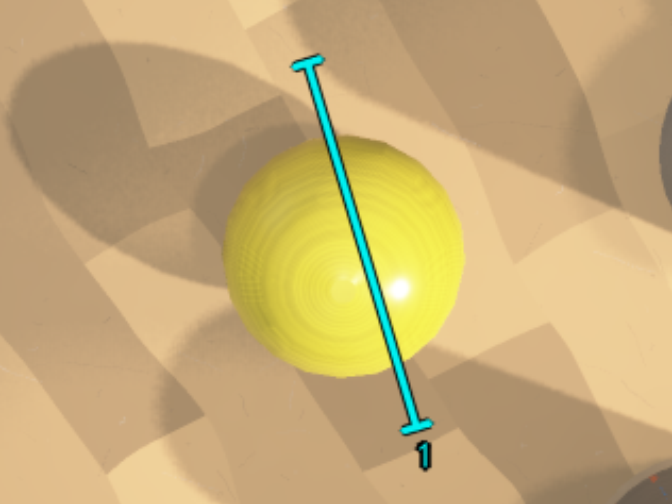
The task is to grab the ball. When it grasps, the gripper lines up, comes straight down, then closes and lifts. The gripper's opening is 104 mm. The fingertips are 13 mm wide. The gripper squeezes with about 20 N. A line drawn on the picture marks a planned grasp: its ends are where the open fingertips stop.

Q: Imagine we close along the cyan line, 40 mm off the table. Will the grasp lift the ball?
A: Yes.
